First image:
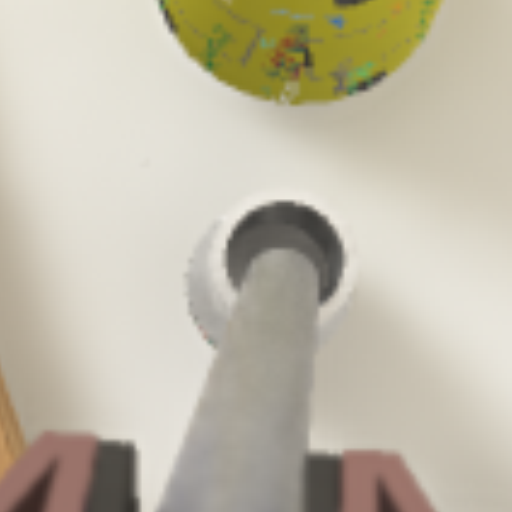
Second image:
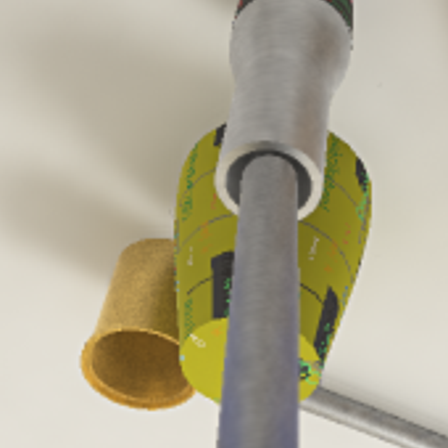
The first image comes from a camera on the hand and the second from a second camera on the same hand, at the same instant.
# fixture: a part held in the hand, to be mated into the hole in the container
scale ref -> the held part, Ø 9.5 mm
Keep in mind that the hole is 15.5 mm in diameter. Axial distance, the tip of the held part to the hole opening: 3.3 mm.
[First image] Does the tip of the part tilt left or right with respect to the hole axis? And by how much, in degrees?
right, 4°

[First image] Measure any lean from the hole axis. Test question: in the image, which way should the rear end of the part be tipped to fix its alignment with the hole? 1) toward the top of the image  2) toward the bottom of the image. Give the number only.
1

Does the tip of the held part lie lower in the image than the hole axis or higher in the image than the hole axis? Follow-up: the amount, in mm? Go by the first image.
lower, 4 mm

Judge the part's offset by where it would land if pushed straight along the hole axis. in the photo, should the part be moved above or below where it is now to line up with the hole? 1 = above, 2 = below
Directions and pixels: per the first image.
1

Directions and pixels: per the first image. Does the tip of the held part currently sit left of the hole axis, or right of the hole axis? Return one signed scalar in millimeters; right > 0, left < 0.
0
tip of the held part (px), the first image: (282, 284)
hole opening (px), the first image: (284, 259)
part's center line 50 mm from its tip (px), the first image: (266, 354)
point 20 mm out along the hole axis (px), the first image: (292, 246)
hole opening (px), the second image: (268, 184)
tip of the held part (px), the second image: (269, 180)
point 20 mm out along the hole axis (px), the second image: (257, 255)
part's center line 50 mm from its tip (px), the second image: (263, 336)
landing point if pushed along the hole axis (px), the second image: (271, 169)
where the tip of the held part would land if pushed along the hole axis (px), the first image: (281, 285)
